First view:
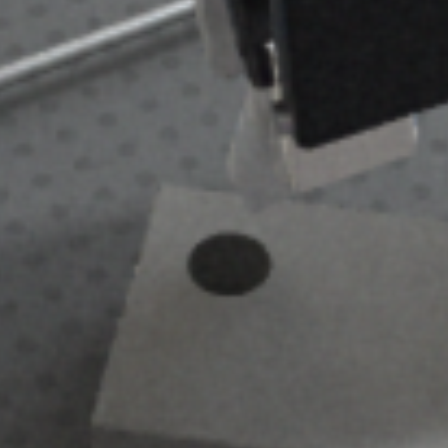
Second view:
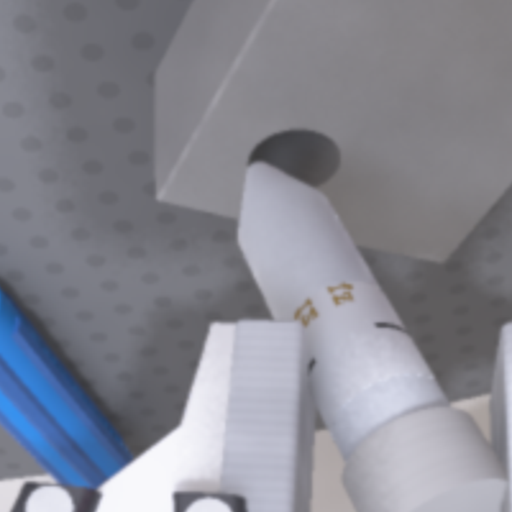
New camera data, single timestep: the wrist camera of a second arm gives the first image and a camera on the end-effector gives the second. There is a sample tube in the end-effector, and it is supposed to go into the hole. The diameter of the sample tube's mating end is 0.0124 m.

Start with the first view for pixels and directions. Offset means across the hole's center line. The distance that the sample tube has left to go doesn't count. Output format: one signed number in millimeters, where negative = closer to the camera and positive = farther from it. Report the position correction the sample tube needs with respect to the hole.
-6.7
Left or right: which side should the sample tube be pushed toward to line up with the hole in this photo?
left
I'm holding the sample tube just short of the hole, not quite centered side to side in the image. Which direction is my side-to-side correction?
Leftward.
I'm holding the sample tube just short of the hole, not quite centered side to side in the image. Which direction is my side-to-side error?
Rightward.
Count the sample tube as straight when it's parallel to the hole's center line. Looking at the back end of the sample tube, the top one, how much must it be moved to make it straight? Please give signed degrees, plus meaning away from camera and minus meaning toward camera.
+12°
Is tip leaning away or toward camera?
away
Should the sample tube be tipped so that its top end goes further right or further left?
left
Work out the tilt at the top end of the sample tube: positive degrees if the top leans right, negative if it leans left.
+11°
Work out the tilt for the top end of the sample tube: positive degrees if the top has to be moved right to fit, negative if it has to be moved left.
-11°
